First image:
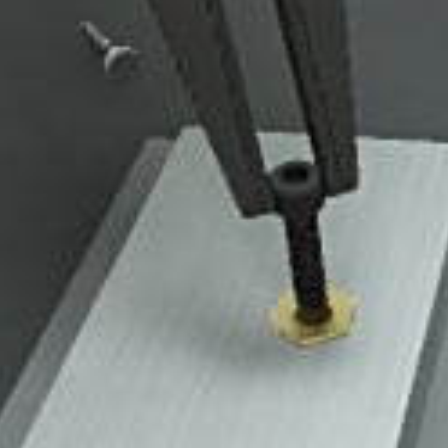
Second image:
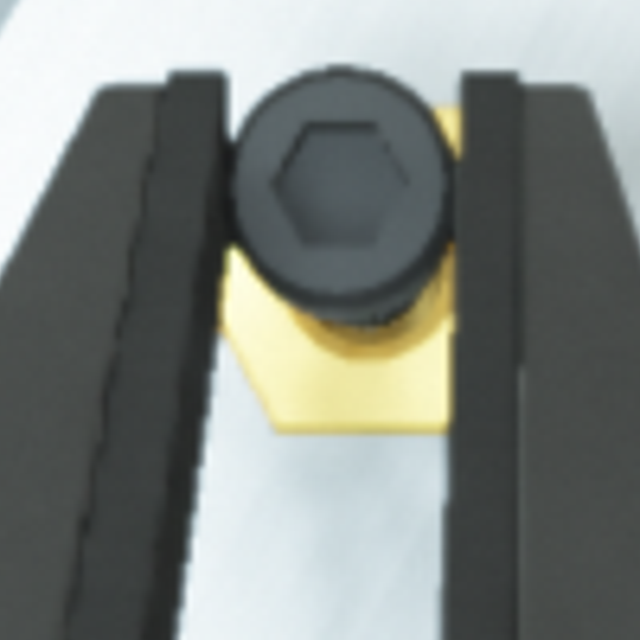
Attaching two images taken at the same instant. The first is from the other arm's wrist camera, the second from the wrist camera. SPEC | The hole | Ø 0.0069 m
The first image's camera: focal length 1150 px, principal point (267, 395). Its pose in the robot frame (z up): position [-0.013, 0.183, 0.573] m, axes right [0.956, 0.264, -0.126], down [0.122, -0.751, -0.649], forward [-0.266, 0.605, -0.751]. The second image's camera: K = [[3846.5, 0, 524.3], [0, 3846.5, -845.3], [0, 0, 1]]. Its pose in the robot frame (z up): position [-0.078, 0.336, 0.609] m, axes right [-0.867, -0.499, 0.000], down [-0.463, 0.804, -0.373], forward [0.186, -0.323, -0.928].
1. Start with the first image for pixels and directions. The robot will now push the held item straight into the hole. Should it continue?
Yes. It's lined up and straight, so slide it straight in.
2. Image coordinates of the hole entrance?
(313, 310)
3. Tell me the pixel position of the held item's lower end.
(311, 300)
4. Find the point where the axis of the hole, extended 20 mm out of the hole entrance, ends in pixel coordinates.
(301, 227)
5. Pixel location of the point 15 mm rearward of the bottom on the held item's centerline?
(303, 238)
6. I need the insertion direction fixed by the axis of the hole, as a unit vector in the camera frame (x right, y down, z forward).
[0.13, 0.65, 0.75]
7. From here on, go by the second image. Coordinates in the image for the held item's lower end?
(367, 262)
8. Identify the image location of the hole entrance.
(369, 265)
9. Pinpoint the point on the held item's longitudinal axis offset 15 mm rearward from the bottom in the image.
(353, 225)
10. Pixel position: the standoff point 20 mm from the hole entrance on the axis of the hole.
(351, 214)
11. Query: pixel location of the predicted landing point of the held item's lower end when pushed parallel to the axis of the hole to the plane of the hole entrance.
(369, 268)
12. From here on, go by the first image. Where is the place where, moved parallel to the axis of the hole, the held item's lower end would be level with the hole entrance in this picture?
(313, 309)
